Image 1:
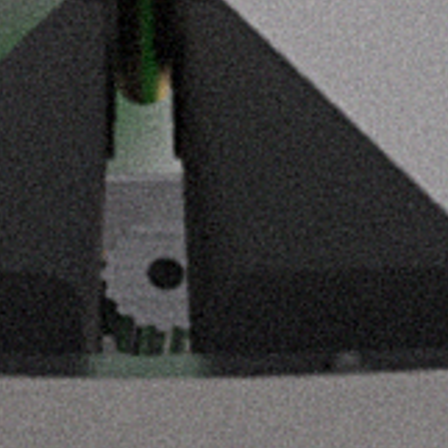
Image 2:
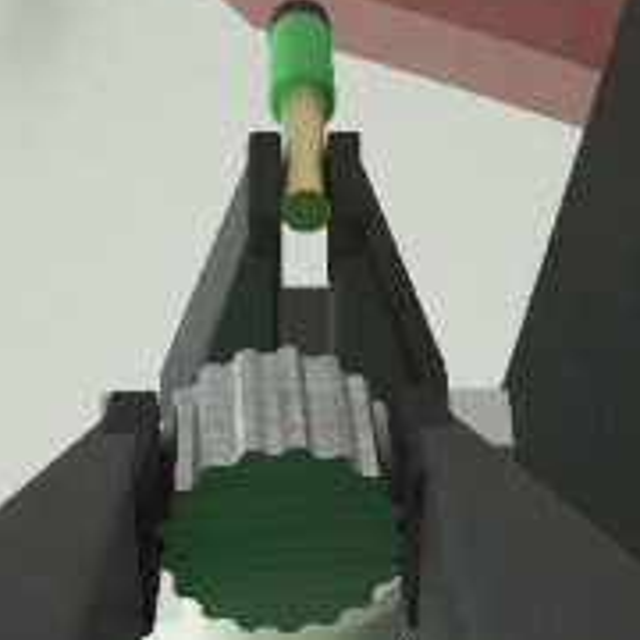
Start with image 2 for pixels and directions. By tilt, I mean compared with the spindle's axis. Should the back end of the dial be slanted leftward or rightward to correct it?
It should be slanted leftward.

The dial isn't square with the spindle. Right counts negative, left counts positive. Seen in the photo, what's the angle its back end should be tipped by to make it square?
3°

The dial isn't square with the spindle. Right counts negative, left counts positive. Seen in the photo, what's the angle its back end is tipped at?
-3°

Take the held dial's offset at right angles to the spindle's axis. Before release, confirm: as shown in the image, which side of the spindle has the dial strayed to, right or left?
Left

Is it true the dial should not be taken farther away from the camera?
No

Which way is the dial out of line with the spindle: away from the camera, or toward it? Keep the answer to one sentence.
It is out of line toward the camera.

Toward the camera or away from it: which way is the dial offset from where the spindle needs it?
Toward
